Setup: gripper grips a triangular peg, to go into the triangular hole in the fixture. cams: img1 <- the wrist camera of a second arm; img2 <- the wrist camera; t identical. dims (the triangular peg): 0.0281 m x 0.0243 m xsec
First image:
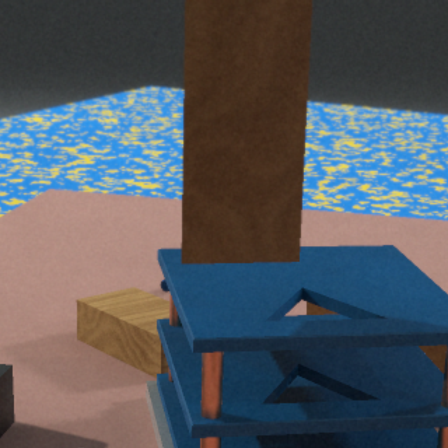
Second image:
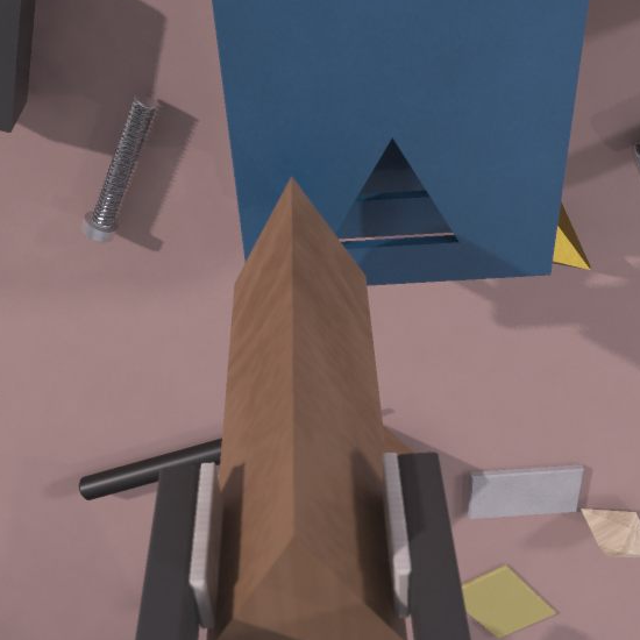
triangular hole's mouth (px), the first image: [317, 308]
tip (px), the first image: [235, 253]
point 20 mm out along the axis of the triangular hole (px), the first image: [322, 229]
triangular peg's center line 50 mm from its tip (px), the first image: [241, 40]
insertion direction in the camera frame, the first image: [-0.03, 0.94, 0.34]
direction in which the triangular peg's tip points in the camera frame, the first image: [-0.03, 0.94, 0.34]
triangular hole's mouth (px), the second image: [392, 212]
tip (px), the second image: [297, 247]
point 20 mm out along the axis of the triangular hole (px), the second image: [400, 262]
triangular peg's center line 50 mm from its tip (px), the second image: [299, 408]
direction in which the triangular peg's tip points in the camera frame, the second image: [-0.03, -0.66, 0.75]
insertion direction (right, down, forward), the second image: [-0.03, -0.66, 0.75]
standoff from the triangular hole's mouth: 14 mm
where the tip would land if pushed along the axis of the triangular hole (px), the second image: [296, 213]
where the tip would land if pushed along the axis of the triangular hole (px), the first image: [233, 309]

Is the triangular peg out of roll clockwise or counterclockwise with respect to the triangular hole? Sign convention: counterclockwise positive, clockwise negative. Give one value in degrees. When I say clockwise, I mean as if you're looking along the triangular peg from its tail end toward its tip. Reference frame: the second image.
0.0

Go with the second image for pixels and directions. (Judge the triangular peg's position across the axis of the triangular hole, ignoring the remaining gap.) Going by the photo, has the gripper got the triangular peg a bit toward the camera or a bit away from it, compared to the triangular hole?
A bit toward the camera, 2 mm.

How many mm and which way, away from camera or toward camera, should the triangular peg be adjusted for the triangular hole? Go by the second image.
2 mm away from the camera.

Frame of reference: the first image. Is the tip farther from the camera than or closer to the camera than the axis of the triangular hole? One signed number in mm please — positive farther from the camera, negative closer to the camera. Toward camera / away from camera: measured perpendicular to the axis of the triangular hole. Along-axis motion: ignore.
-3
